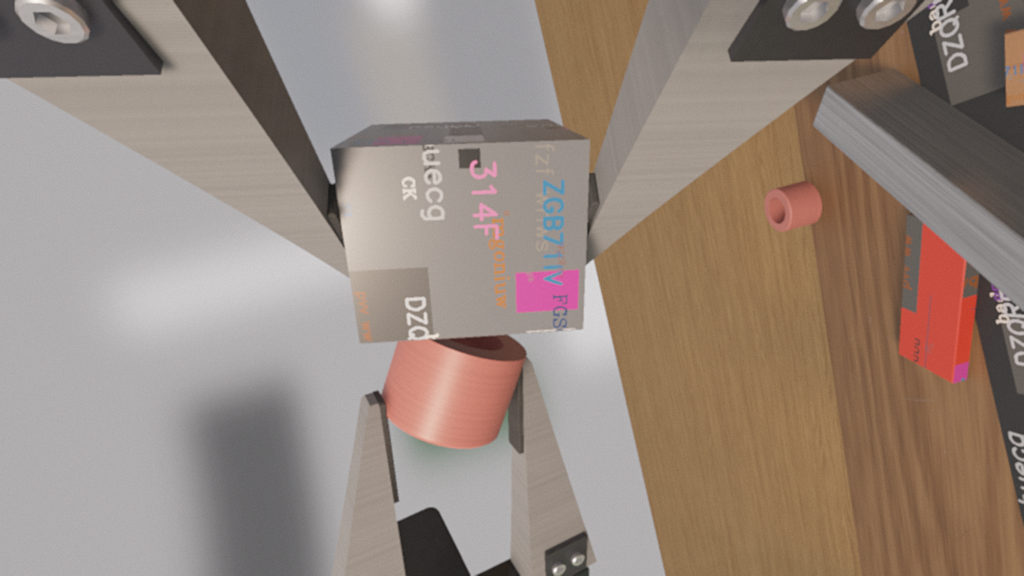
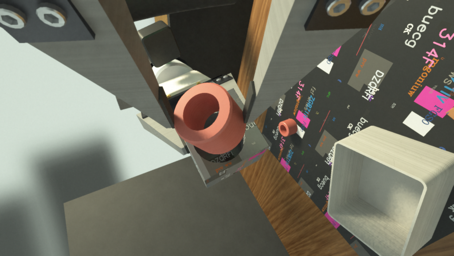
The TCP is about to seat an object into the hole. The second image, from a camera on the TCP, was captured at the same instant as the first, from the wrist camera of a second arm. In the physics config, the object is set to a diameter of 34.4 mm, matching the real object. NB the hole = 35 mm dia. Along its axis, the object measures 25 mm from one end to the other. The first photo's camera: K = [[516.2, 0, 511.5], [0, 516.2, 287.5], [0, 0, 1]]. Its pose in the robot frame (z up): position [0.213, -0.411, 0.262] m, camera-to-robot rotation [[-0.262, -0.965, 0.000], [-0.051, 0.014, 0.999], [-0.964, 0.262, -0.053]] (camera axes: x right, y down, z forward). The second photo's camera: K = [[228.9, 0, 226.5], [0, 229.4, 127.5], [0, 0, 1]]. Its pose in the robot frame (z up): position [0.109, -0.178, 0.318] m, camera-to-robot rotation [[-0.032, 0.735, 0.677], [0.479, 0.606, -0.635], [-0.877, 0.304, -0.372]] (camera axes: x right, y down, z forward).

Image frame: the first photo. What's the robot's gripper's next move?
Tilt the object's rear end 21 degrees to the right and 10 degrees away from the viewer, pivoting on its leading end. Shift the object 1.2 mm to the left and 1.7 mm away from the viewer. Then guide it straight in.
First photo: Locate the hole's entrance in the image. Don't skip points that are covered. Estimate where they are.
(459, 288)
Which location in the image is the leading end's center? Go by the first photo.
(467, 333)
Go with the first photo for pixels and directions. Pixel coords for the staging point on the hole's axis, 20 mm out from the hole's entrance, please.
(464, 354)
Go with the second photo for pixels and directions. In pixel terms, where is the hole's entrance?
(218, 136)
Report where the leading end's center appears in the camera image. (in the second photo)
(219, 126)
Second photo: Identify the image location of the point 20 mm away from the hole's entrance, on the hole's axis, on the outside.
(218, 125)
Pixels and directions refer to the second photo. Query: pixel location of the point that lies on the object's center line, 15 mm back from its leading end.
(208, 118)
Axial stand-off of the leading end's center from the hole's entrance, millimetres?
12.7 mm
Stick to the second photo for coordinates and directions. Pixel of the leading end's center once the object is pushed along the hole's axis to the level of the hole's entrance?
(219, 133)
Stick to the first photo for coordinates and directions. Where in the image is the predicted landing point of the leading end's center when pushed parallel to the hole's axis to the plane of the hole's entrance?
(464, 290)
